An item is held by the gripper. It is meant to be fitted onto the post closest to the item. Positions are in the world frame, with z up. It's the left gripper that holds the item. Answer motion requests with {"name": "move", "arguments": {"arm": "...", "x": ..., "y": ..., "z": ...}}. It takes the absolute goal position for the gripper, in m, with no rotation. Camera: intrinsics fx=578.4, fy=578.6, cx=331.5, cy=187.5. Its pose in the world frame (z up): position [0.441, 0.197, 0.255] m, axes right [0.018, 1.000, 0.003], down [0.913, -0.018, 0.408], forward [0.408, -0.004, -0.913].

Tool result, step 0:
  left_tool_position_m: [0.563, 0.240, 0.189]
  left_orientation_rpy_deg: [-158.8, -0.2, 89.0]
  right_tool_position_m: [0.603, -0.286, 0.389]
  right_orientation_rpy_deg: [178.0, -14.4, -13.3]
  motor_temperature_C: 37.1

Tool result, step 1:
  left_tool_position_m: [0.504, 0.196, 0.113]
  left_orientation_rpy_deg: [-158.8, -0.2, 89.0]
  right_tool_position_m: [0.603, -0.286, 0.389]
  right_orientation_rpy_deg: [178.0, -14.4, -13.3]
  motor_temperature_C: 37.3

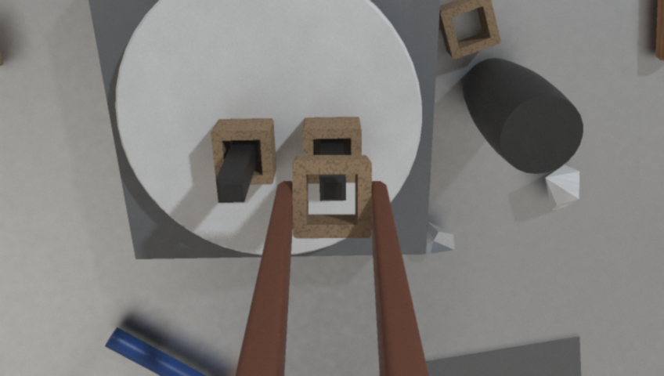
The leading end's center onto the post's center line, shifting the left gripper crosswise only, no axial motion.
{"name": "move", "arguments": {"arm": "left", "x": 0.509, "y": 0.196, "z": 0.113}}
